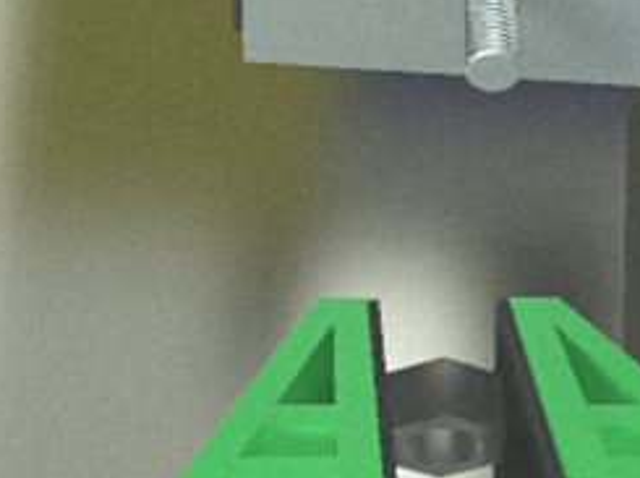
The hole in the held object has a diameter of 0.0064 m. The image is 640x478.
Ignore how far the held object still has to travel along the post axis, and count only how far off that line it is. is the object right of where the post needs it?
no
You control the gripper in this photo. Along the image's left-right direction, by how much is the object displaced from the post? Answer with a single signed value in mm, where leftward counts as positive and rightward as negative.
+5.3 mm
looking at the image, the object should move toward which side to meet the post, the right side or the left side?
the right side
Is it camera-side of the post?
Yes.
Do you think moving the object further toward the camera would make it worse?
Yes
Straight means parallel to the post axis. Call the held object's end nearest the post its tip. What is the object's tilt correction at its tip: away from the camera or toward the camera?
The tip needs 6.6° away from the camera.
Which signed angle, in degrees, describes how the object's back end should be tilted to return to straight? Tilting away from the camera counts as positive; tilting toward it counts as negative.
-6.6°
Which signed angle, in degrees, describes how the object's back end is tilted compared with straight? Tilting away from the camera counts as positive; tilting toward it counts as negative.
+6.6°
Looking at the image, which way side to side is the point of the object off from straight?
Left
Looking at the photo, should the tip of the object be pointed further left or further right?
It should be pointed further right.
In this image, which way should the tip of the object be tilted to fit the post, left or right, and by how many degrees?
Right, 3.8 degrees
